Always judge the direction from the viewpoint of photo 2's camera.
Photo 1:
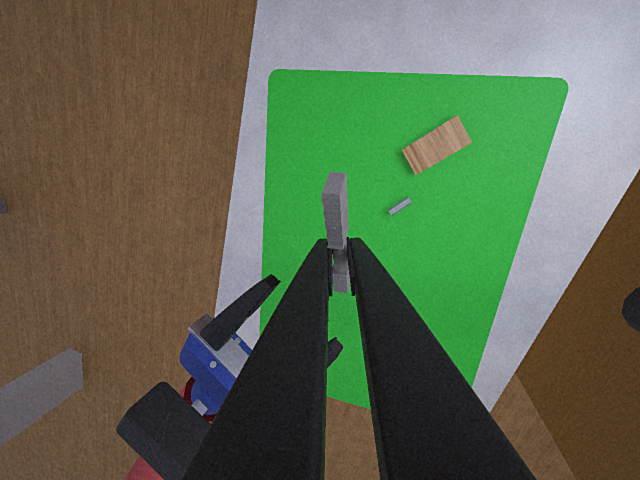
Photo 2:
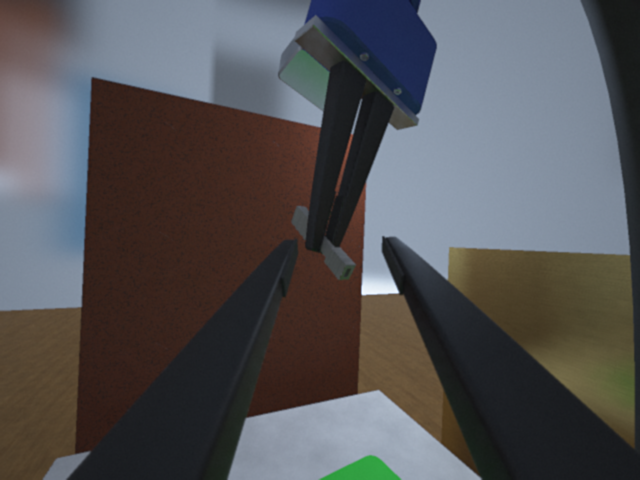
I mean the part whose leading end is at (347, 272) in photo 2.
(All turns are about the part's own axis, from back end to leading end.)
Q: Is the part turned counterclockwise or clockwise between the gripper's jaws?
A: counterclockwise

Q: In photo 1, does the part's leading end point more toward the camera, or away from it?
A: away
